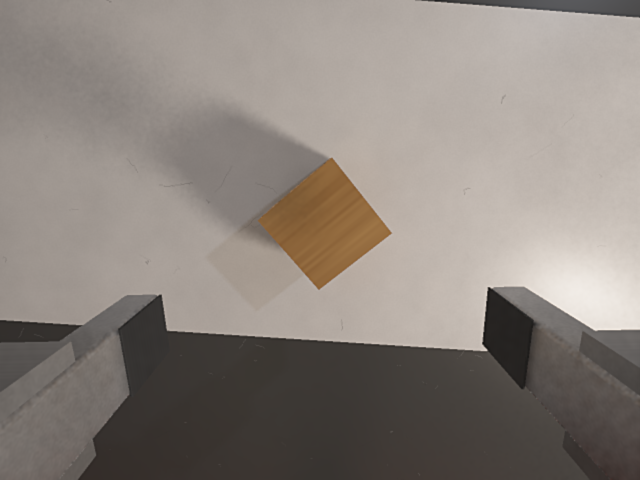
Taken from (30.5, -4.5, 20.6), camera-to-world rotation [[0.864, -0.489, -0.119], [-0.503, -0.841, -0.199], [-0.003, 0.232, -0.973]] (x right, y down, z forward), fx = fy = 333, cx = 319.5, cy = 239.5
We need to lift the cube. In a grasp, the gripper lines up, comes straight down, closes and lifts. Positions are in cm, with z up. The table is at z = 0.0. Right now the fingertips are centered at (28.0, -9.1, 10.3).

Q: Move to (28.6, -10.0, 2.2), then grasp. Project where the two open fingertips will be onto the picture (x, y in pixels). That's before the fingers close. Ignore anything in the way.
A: (245, 263) and (432, 259)

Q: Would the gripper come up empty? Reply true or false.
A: true
